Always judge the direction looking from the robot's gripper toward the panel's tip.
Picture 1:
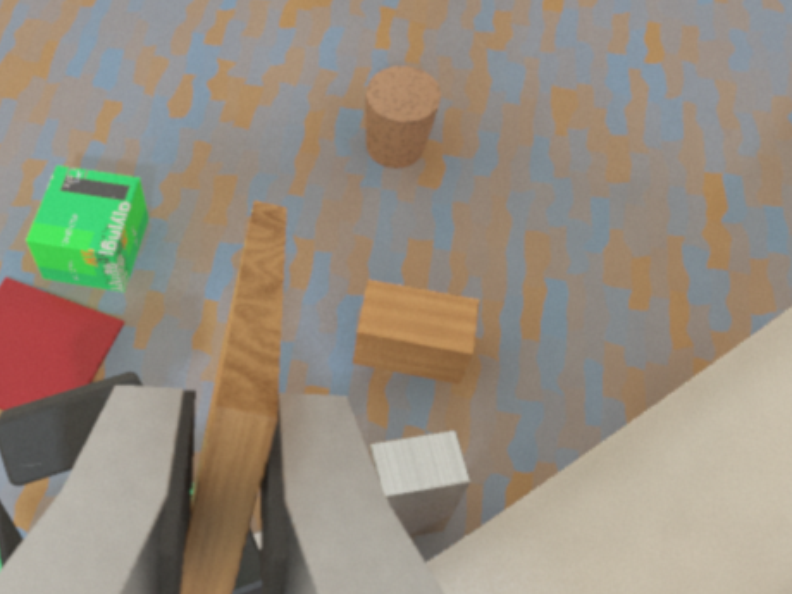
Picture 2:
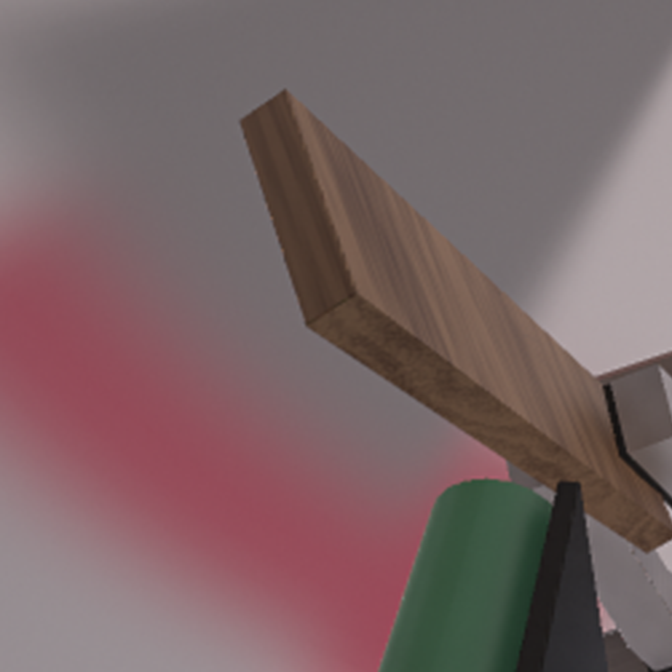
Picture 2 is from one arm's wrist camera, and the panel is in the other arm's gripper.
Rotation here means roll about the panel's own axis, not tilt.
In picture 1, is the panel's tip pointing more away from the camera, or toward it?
away

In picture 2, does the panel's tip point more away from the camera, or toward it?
toward

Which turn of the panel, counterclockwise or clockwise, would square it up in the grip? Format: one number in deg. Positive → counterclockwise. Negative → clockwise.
9
